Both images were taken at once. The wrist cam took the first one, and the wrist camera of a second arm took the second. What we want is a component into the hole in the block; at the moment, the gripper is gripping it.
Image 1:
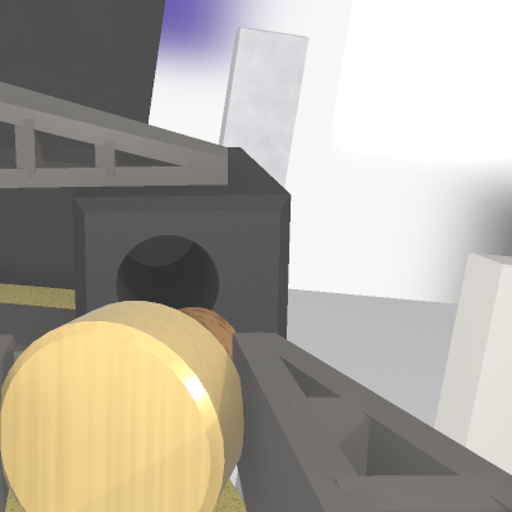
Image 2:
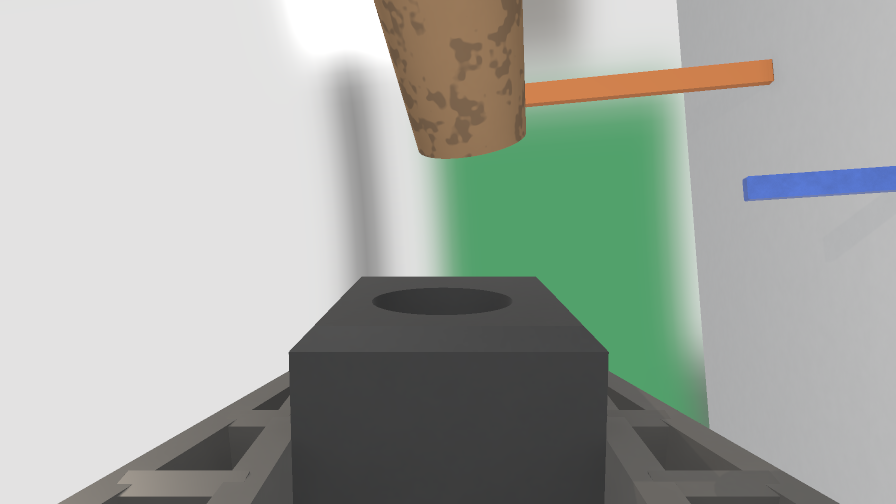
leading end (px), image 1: (195, 354)
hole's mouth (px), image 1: (167, 285)
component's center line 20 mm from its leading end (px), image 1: (152, 395)
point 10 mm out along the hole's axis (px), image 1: (171, 307)
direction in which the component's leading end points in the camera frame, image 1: [0.36, -0.02, 0.93]
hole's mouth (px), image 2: (442, 299)
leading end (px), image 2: (471, 140)
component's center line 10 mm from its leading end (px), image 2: (457, 53)
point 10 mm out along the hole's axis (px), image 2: (442, 214)
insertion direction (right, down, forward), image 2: [0.00, 0.99, 0.10]
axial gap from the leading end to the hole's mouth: 19 mm
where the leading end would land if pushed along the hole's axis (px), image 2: (471, 295)
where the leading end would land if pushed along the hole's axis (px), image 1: (184, 305)
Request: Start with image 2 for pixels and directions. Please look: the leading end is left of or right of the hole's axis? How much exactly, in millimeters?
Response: 3 mm right
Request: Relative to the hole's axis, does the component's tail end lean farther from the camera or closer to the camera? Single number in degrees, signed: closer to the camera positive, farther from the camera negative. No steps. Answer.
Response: 20
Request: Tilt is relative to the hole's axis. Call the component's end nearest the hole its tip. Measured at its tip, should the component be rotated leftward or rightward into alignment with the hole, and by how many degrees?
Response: Leftward, 10°
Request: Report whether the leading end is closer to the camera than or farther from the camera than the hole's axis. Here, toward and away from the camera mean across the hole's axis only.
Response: farther
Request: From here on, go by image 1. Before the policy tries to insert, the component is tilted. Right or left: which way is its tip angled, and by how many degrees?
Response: Right, 17 degrees
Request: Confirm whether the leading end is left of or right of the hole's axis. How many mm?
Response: 2 mm right
